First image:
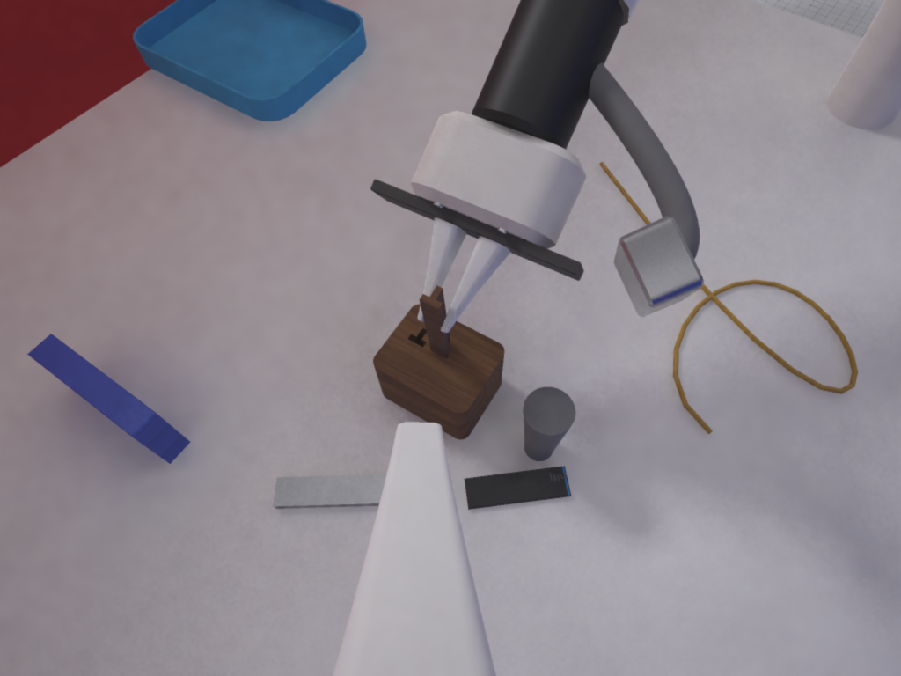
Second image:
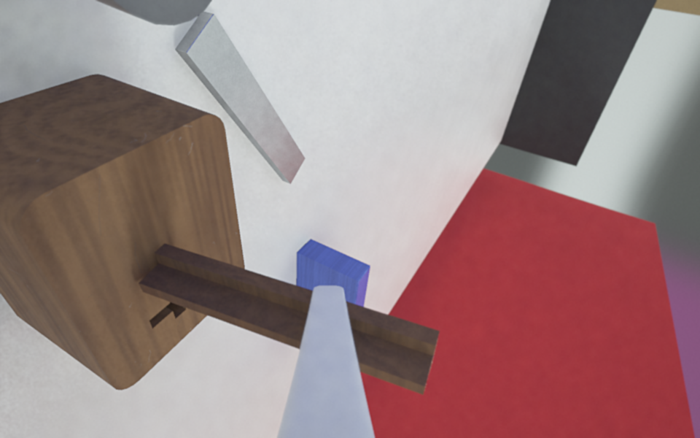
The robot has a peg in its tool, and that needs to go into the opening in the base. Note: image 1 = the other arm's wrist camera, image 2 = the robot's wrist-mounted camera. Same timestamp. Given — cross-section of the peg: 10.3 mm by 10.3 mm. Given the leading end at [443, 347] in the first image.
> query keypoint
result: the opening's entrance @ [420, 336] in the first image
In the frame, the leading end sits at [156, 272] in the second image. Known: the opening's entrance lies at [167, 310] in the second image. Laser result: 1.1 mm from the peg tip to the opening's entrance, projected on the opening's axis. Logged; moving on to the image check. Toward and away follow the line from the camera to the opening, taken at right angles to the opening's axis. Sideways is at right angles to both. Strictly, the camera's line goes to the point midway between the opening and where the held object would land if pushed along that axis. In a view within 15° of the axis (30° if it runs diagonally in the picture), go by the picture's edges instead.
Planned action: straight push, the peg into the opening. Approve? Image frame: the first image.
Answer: No. Tilt the peg's tail end 2.1° right and 8.1° to the far side, pivoting on its leading end. Turn it 2.3° clockwise, as seen from its tail end. Move the peg 12.4 mm left and 9.8 mm to the far side. Then slide it straight in.
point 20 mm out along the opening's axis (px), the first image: [417, 317]
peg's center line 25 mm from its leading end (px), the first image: [440, 330]
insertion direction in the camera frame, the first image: [0.03, 0.50, 0.87]
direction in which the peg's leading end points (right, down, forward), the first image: [0.05, 0.37, 0.93]
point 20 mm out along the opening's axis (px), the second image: [224, 345]
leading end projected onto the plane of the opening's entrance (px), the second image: [152, 270]
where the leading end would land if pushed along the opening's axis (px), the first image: [443, 348]

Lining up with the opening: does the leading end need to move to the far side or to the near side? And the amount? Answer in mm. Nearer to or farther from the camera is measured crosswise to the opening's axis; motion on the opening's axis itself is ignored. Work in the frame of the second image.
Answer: far side, 14.4 mm
